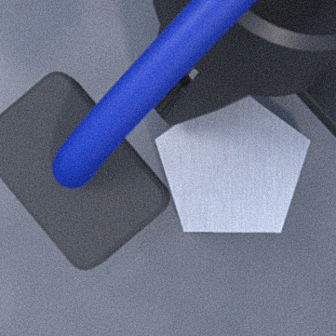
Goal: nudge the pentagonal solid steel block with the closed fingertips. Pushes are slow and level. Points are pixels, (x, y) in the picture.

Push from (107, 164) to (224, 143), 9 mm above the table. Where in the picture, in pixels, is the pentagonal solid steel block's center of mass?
(231, 166)

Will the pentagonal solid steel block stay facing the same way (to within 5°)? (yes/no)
no
